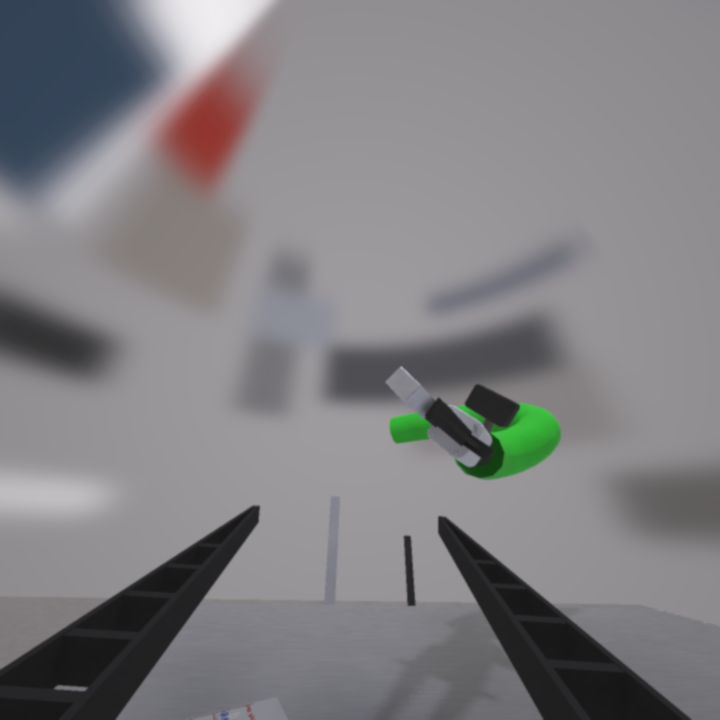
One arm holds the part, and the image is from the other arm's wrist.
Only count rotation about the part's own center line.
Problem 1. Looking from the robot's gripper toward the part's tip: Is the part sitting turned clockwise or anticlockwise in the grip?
anticlockwise
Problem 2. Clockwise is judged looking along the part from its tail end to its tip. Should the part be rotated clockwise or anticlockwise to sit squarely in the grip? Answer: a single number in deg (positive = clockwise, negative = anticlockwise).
10
